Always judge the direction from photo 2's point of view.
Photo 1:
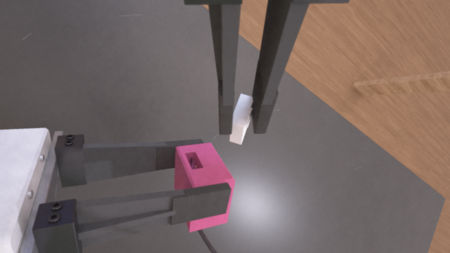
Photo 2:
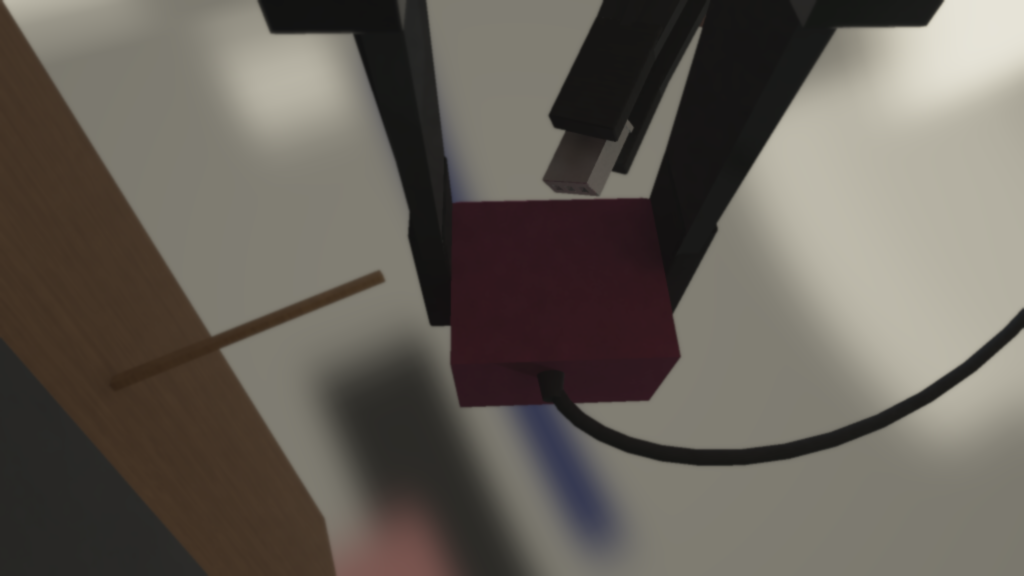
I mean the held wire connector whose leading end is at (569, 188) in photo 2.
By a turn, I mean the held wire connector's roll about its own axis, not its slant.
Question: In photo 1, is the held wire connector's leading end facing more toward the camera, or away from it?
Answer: away
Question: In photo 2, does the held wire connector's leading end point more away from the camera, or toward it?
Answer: toward
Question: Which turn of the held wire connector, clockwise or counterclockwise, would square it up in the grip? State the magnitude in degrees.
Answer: 21° clockwise
